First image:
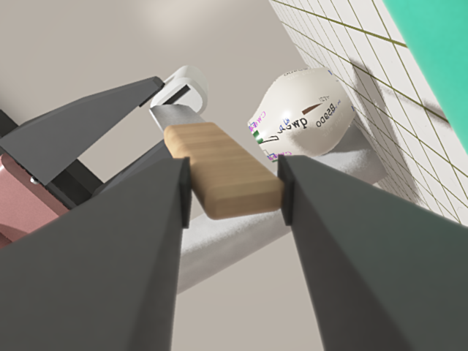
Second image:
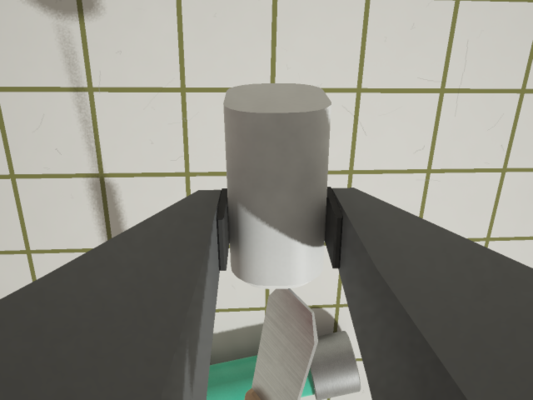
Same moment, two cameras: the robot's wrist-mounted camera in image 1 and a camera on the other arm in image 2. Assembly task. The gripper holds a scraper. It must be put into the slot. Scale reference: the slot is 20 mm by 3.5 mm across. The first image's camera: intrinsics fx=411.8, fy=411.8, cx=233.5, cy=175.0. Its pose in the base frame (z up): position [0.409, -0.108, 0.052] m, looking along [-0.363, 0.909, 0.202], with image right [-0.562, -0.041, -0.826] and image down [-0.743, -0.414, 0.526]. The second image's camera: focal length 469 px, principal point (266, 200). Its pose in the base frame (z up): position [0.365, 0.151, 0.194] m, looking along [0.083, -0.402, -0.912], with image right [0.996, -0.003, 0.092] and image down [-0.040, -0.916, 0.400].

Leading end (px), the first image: (166, 105)
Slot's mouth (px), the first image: (173, 99)
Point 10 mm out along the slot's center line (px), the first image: (171, 104)
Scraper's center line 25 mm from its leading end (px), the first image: (176, 116)
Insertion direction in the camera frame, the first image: [-0.04, -0.41, 0.91]
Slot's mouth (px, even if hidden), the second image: (292, 259)
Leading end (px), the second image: (297, 297)
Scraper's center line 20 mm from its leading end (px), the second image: (285, 345)
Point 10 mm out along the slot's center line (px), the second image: (292, 293)
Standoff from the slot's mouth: 9.5 mm
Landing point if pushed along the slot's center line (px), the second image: (298, 263)
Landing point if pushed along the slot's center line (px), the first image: (168, 100)

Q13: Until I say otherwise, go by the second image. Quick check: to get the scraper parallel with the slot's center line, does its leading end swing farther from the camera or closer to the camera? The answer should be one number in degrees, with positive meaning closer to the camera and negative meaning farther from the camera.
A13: -13

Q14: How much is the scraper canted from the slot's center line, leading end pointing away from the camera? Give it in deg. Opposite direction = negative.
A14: -13

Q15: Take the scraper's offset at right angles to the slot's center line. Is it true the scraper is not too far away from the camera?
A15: Yes

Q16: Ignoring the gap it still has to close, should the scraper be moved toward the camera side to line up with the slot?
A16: No

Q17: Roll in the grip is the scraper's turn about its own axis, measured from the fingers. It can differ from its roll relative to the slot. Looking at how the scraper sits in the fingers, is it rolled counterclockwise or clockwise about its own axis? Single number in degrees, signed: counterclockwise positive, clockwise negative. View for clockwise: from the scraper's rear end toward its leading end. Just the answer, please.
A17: 0

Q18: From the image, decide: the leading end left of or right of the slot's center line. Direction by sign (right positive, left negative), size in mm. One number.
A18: 1.3

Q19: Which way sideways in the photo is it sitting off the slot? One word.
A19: right

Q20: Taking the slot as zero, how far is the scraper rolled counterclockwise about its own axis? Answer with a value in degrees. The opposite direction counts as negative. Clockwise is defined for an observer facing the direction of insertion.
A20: -38

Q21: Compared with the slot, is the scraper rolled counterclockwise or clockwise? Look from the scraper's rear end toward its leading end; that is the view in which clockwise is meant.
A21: Clockwise

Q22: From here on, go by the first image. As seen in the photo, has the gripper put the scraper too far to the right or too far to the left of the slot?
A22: It has put it too far to the left.

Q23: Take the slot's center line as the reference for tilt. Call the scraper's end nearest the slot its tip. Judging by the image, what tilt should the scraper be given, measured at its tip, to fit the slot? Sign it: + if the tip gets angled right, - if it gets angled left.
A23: 15°

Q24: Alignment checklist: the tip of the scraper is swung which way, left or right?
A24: left
